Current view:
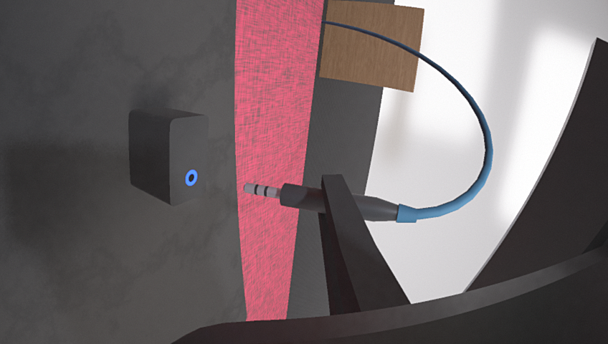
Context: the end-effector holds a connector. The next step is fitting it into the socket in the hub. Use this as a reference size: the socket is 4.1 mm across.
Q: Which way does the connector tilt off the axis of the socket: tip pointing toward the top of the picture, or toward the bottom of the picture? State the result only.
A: Down
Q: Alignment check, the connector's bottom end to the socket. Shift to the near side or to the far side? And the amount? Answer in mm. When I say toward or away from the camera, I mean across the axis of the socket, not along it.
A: Far side, 22.7 mm
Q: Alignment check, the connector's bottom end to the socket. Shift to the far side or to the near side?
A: Far side
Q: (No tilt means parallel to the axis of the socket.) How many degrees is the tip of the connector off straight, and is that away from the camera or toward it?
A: 6°, toward the camera
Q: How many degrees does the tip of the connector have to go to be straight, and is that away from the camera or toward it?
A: 6°, away from the camera
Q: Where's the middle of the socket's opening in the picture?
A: (191, 177)
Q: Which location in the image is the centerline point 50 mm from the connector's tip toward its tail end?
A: (396, 212)
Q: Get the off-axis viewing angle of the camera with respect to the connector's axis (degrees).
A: 64°
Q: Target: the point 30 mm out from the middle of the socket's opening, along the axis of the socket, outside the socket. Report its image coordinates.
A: (239, 195)
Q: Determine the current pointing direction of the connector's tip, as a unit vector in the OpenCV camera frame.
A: [-0.95, -0.14, 0.27]
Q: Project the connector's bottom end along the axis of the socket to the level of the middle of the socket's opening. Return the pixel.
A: (161, 157)
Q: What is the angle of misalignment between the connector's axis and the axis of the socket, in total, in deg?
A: 10°
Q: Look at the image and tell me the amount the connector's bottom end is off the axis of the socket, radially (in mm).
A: 23.0 mm
